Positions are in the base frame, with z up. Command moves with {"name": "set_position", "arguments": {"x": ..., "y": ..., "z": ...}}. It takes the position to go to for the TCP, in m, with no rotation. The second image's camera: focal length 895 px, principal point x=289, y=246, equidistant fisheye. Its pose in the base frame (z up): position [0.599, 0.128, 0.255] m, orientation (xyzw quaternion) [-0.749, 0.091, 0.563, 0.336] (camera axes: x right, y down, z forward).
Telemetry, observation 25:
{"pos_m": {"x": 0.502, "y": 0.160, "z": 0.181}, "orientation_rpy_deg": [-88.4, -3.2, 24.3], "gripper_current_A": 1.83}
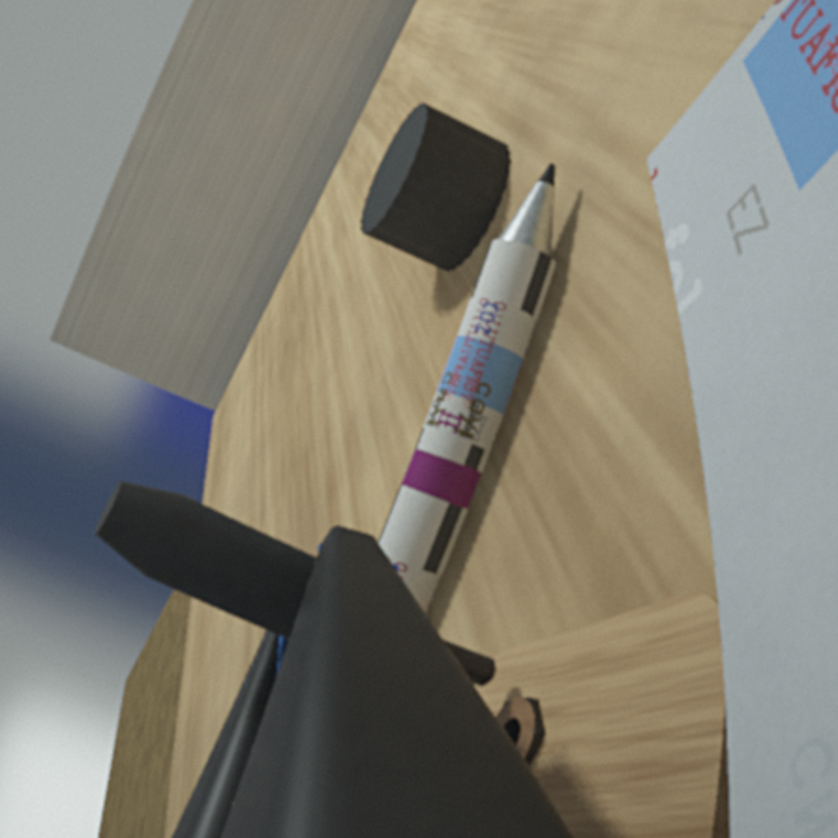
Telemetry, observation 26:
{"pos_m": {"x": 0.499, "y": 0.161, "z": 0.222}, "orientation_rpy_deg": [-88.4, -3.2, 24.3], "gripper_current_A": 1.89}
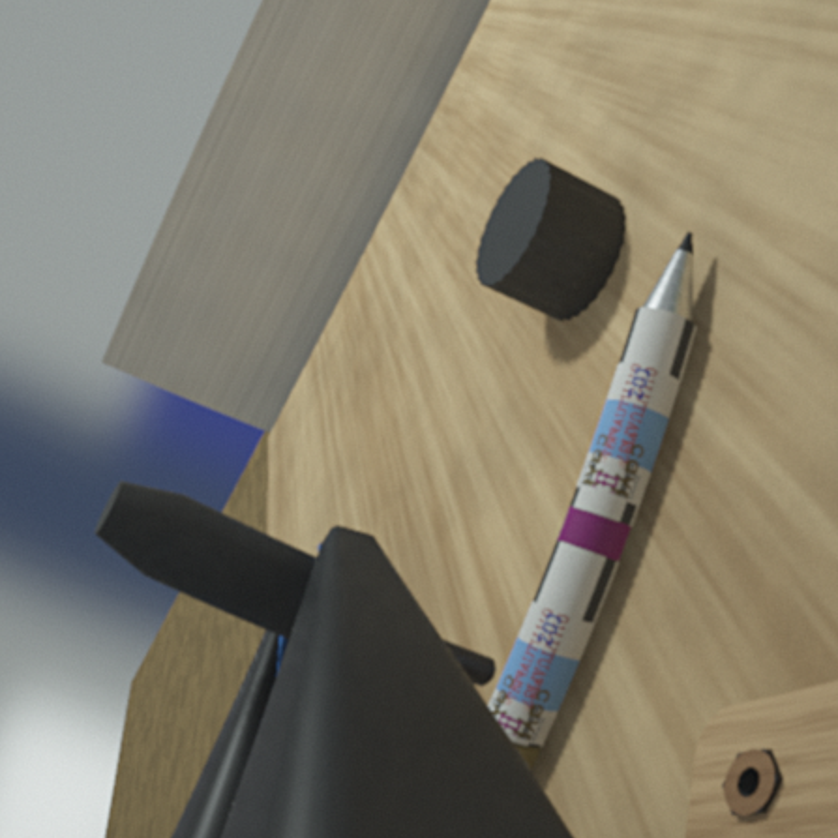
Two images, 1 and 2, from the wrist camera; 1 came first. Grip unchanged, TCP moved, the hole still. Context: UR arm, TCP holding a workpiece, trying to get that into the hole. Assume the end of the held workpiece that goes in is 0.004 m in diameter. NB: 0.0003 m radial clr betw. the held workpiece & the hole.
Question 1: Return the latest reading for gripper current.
1.89 A
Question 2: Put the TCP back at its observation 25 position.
{"name": "set_position", "arguments": {"x": 0.502, "y": 0.160, "z": 0.181}}
